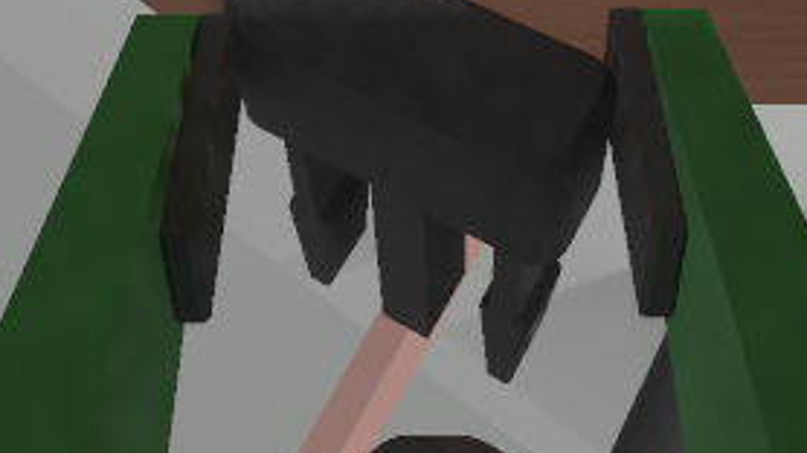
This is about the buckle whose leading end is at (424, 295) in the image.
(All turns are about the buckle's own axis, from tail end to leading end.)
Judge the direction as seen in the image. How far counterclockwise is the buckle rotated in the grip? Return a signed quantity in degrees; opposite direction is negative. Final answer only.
-30
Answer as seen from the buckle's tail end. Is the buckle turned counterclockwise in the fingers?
no
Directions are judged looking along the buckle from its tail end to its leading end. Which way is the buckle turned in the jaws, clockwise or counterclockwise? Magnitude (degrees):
30° clockwise
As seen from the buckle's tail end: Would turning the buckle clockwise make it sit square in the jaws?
no
